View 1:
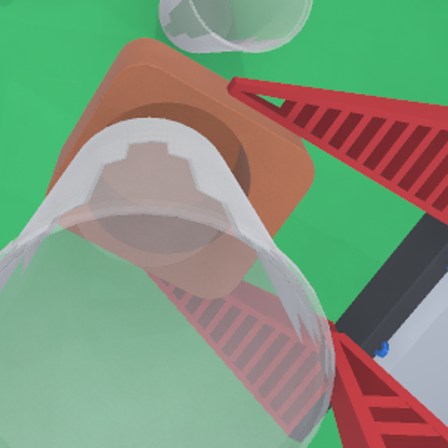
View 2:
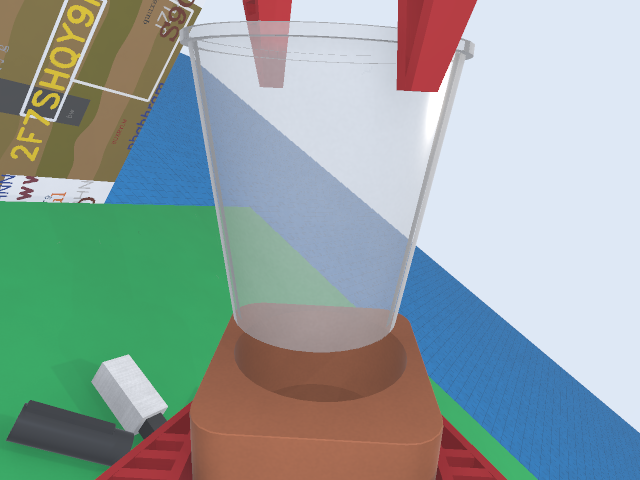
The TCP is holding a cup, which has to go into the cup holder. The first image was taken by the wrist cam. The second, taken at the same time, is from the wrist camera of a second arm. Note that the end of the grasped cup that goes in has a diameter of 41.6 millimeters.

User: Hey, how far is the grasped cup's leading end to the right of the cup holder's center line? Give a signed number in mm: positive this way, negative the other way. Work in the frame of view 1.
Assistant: -4.5

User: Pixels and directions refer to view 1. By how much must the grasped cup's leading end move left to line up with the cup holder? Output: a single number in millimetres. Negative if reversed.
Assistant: -4.5

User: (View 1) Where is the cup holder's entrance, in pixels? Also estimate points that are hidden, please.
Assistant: (166, 181)

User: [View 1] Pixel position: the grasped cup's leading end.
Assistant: (148, 195)

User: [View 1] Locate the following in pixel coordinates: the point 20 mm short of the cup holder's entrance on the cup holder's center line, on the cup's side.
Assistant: (167, 218)

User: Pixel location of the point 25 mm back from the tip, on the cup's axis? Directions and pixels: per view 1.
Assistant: (146, 248)

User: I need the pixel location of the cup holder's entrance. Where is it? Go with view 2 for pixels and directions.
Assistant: (320, 348)

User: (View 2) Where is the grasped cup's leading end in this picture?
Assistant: (314, 310)

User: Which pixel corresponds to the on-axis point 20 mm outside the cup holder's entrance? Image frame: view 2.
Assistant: (324, 275)

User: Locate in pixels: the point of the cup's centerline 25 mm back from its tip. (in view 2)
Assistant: (319, 216)

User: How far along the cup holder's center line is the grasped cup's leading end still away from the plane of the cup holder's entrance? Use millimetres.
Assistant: 8.8 mm

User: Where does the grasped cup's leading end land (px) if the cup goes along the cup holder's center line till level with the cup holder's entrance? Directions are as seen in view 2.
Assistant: (313, 340)

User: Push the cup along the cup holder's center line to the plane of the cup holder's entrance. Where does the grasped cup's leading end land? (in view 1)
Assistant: (149, 180)
